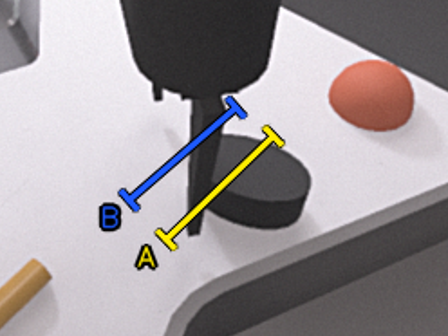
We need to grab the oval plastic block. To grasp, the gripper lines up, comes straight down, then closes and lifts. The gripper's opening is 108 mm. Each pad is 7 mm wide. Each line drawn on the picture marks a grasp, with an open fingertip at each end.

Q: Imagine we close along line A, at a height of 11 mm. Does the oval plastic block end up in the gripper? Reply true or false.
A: true
